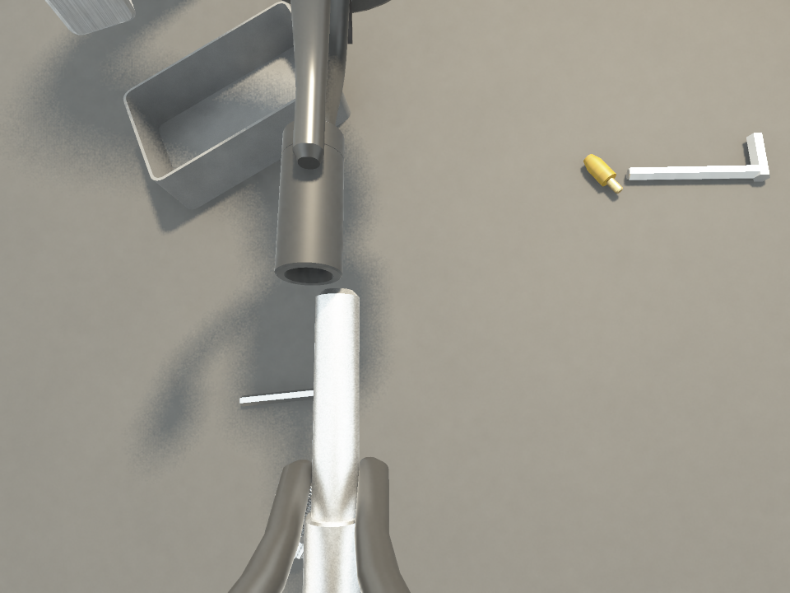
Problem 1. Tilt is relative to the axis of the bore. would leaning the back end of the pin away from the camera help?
no

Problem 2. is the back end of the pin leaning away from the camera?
yes

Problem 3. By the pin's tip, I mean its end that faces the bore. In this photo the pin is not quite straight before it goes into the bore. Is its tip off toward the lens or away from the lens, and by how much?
Toward the lens, 6°

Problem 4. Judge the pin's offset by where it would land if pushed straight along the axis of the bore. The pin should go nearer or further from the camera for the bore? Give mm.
Nearer, 7.2 mm.

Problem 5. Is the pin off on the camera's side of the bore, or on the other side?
the other side

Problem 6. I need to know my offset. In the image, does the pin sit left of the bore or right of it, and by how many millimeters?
Right of it, 6.8 mm

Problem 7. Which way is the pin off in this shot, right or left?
It's off to the right.
